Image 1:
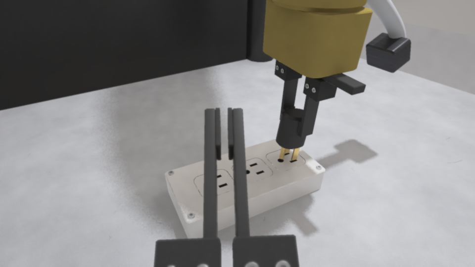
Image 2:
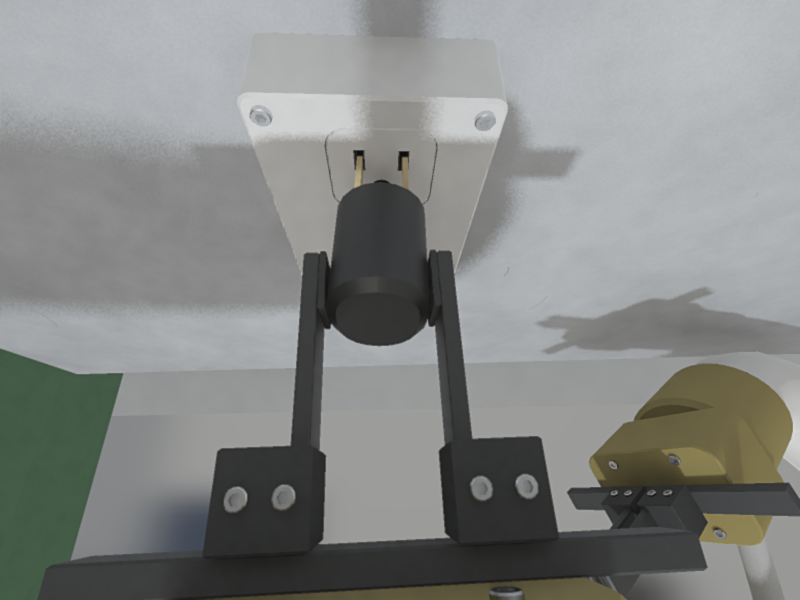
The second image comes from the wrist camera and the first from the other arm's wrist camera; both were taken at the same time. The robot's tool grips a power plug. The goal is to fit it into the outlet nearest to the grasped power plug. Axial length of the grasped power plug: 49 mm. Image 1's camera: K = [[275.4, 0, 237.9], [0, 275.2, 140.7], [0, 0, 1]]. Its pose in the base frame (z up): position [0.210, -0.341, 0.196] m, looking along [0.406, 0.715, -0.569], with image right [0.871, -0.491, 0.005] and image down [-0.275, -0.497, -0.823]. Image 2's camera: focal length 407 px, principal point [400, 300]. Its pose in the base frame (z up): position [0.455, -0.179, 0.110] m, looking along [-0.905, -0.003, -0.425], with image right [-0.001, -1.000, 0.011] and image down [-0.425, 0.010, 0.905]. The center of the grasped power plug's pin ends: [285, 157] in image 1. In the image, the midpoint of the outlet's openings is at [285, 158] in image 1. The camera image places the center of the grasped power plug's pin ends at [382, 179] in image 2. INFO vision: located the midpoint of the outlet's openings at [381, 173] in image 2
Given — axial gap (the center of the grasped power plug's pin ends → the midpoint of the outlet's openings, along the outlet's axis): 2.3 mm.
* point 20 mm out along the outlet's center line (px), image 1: [287, 142]
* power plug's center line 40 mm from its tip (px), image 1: [295, 121]
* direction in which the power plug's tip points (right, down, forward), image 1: [-0.13, 0.86, 0.50]
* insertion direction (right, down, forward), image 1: [-0.01, 0.82, 0.57]
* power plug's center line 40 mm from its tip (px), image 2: [379, 289]
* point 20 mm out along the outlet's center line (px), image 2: [380, 228]
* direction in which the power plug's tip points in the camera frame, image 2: [0.00, -0.83, 0.55]
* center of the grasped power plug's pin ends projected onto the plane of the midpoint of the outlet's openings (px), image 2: [382, 173]
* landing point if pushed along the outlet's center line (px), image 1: [285, 159]

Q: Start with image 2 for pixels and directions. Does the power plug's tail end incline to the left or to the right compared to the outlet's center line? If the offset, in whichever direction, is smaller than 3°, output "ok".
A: ok

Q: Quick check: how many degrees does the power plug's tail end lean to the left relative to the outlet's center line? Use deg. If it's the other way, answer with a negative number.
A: 1

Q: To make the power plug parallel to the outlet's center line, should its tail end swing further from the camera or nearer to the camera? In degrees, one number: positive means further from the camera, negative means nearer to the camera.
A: 8

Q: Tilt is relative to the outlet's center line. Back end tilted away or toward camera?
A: toward
